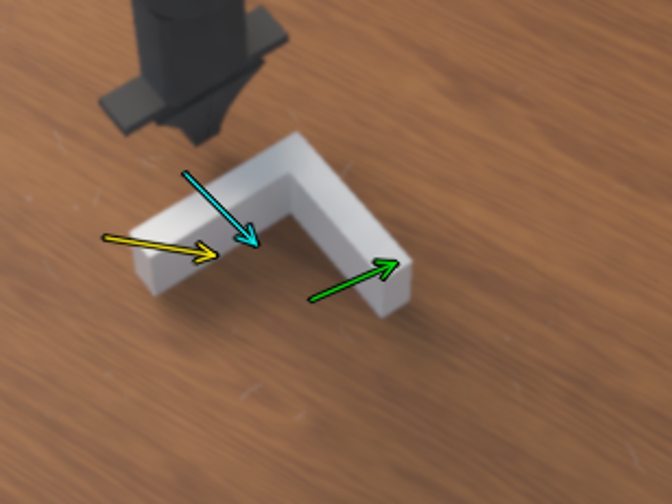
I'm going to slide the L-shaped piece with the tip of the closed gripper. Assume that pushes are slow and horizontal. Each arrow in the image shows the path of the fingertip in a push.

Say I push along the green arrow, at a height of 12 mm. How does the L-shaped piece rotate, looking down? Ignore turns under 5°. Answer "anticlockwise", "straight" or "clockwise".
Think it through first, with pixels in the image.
The push goes from [311, 300] to [395, 263].
In the image, it goes mostly right.
The center of mass is at [279, 223]. Projected to the push's height, it's at [279, 228].
The push's line passes below the center of mass.
Pushing right, below the center of mass, turns it counterclockwise.
Answer: anticlockwise
